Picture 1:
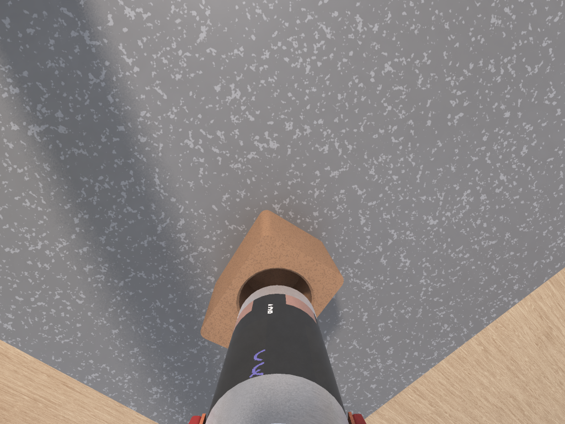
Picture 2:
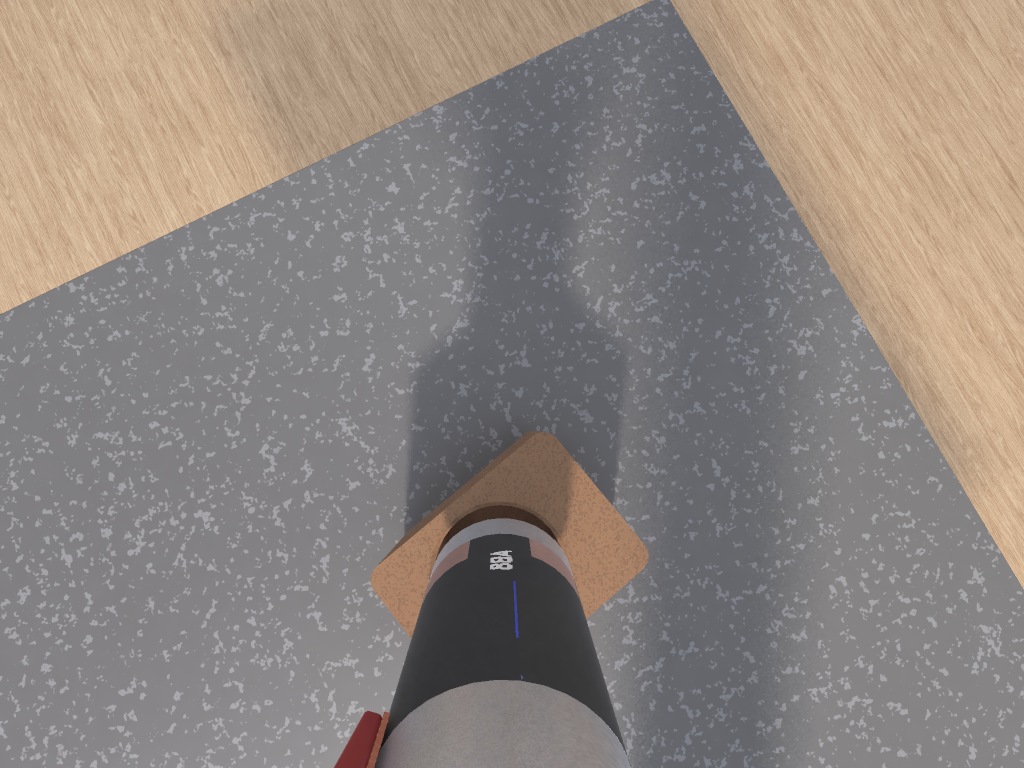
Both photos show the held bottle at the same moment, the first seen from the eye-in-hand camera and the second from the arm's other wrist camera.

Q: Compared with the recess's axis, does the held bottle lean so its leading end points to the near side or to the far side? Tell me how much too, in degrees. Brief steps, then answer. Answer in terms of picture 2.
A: If it were straight, the held bottle would be seen about 19° from end-on
It's seen about 30° from end-on
Its rear end leans 30 - 19 = 11° to the far side, so its leading end points to the near side
Answer: Near side, 11°
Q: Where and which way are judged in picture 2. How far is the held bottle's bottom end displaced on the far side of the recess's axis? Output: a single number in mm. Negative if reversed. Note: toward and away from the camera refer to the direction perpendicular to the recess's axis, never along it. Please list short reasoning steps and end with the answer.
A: Picture 2: leading end at [501, 584], recess at [500, 573]
Picture 1: leading end at [277, 321], recess at [275, 302]
Let g be the gap along the axis, d the offset away from picture 2's camera, and s the offset to the right in picture 2
s ≈ 0.8 mm
In picture 2 it looks 4.3 mm out along the axis: 0.3 g + 0.95 d - 0.01 s = 4.3
In picture 1 it looks 13.5 mm out along the axis: 0.6 g - 0.78 d + 0.19 s = 13.5
Solving: g = 20.0 mm, d = -1.8 mm
Answer: -1.8
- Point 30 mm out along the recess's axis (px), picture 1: [278, 329]
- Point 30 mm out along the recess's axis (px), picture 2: [499, 598]
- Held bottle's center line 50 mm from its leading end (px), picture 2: [502, 672]
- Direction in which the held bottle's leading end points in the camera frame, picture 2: [-0.01, -0.11, 0.99]
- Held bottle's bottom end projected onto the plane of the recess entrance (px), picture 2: [501, 569]
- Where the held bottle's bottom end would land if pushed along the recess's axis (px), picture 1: [275, 304]
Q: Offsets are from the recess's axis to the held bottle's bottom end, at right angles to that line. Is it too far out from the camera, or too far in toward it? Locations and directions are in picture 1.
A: Too far out from the camera, 1.9 mm.
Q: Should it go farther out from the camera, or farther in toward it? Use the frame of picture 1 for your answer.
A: Farther in toward the camera, 1.9 mm.
